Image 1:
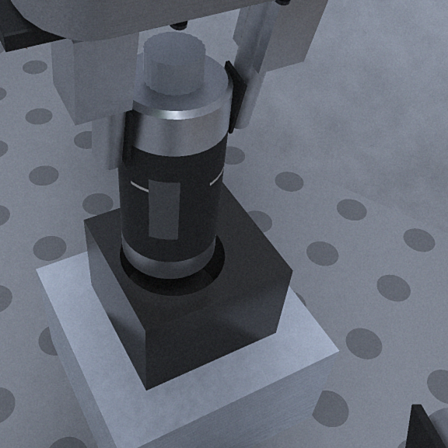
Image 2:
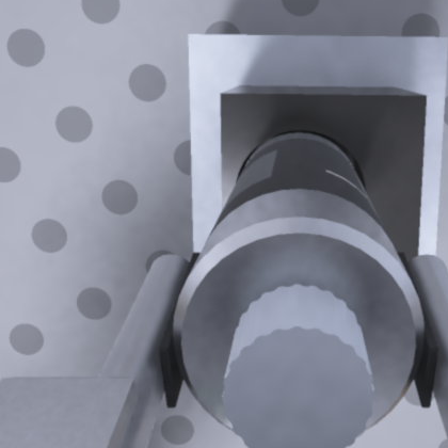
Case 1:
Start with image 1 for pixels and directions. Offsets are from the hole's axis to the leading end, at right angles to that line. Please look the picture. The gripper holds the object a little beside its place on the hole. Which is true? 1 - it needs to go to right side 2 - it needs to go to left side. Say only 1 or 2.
1
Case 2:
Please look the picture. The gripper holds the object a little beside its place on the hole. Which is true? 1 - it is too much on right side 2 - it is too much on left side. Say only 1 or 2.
2
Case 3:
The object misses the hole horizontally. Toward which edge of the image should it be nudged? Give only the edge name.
right
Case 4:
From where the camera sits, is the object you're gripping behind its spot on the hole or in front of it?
Behind
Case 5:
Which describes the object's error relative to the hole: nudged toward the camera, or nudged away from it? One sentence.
It's nudged away from the camera.
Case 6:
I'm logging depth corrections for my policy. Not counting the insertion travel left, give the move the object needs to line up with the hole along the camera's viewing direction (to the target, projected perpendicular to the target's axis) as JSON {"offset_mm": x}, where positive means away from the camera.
{"offset_mm": -2.4}
